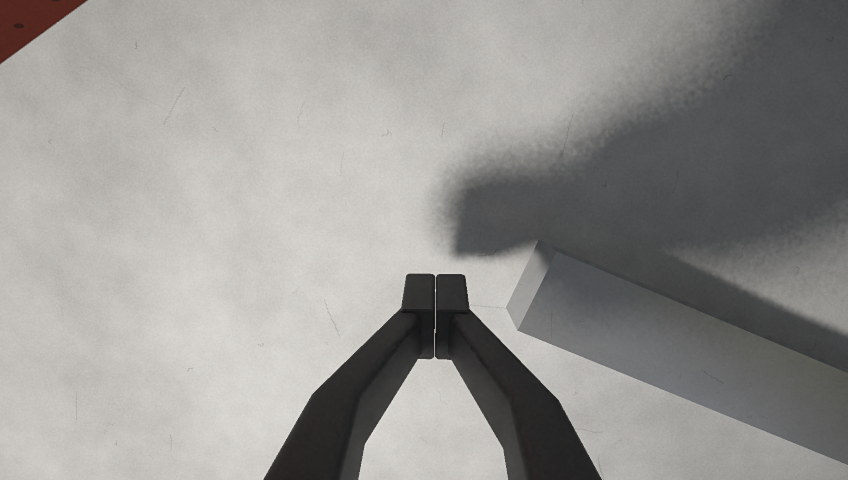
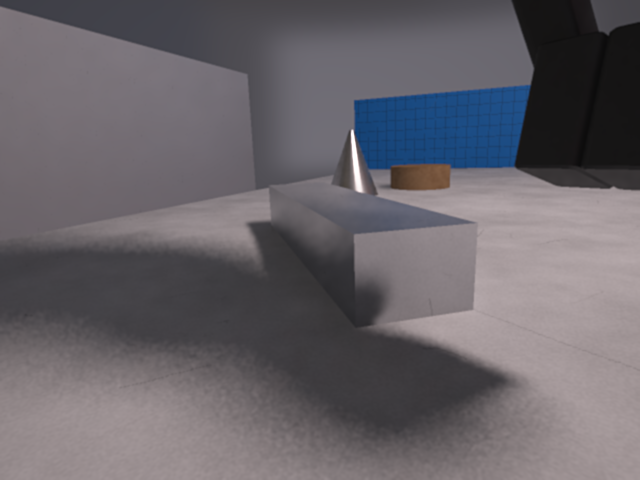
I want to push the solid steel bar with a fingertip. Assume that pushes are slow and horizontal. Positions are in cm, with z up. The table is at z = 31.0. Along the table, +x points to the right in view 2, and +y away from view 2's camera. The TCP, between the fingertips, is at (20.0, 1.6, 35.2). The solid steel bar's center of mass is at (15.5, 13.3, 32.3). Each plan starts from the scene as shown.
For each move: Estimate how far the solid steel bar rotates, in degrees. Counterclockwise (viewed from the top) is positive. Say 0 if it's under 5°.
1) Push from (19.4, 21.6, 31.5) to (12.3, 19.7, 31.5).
23
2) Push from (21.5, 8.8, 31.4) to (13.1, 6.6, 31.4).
-39
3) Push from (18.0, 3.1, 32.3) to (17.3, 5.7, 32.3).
0
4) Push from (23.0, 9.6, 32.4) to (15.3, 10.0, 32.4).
-25
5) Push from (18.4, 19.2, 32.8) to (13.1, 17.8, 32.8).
24
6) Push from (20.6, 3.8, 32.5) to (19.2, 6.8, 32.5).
0
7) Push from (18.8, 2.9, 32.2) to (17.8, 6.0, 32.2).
0
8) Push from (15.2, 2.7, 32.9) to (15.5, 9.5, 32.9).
6
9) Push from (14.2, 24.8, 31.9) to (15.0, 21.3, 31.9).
0
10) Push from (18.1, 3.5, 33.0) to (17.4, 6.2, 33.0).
0
